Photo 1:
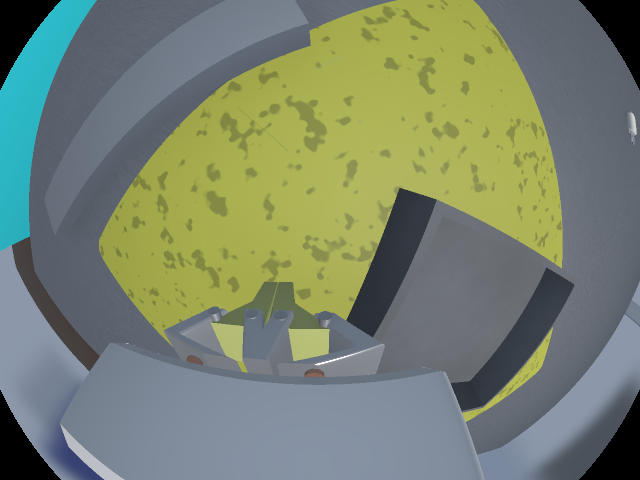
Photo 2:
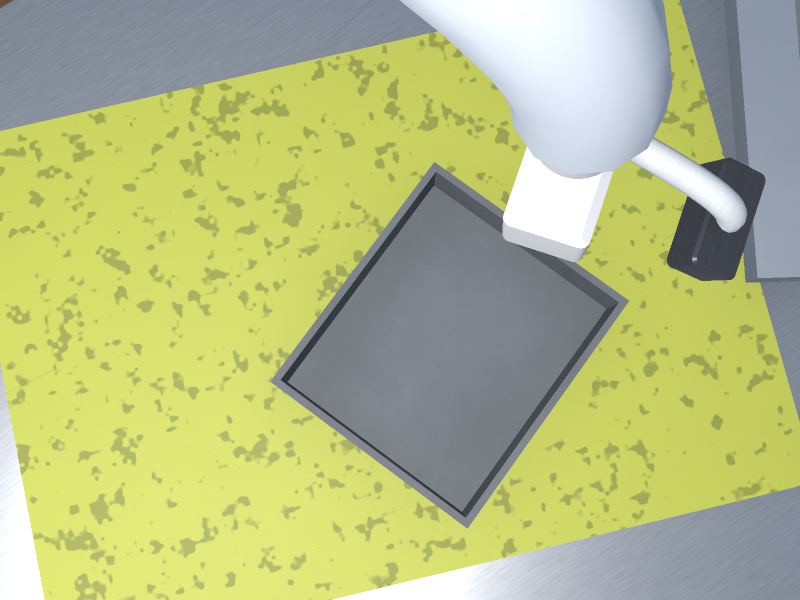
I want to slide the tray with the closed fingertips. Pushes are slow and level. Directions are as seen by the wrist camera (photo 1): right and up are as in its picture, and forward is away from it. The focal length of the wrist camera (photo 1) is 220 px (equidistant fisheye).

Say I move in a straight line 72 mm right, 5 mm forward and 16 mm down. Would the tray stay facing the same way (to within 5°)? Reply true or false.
true

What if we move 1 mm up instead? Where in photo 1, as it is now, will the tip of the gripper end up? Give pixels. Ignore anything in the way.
[281, 301]

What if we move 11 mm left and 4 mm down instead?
[258, 309]

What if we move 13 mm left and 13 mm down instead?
[256, 326]

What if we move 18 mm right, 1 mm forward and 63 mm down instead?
[320, 403]

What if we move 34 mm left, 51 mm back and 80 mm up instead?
[164, 88]

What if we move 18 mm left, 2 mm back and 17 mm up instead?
[240, 266]
